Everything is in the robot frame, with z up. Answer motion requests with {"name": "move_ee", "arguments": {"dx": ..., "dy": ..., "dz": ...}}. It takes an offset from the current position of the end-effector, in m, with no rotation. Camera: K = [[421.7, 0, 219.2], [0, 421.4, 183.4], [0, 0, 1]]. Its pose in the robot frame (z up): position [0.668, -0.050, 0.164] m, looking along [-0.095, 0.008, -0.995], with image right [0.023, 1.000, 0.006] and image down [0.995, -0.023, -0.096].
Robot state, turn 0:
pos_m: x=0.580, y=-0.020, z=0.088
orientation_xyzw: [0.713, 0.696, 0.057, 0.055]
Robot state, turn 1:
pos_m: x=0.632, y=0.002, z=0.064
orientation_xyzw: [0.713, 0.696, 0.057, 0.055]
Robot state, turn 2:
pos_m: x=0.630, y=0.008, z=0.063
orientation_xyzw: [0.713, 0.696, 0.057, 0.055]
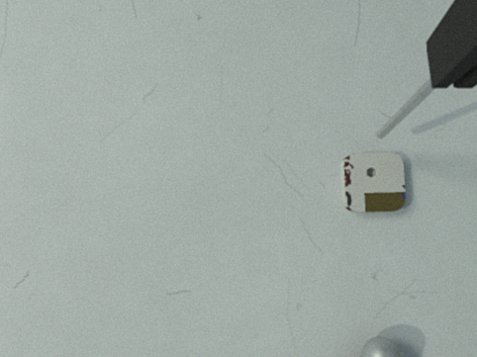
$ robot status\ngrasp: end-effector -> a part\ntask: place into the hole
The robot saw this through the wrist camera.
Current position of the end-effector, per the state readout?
x=0.630, y=0.008, z=0.063
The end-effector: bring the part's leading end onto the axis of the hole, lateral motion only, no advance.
{"name": "move_ee", "arguments": {"dx": 0.011, "dy": 0.002, "dz": 0.000}}
